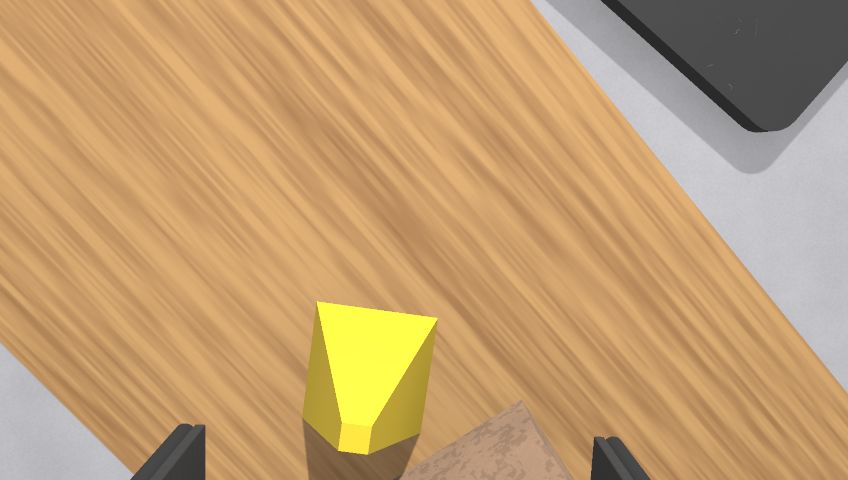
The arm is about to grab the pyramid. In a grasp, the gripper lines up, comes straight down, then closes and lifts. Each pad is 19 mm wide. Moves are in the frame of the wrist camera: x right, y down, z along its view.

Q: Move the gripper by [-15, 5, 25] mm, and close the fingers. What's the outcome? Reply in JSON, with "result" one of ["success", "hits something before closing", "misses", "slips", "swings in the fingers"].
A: {"result": "success"}

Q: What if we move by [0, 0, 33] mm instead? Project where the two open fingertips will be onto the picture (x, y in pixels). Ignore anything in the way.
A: [247, 419] and [558, 429]

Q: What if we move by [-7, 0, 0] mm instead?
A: [178, 460] and [562, 472]

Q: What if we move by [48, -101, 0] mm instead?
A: [414, 29] and [795, 48]
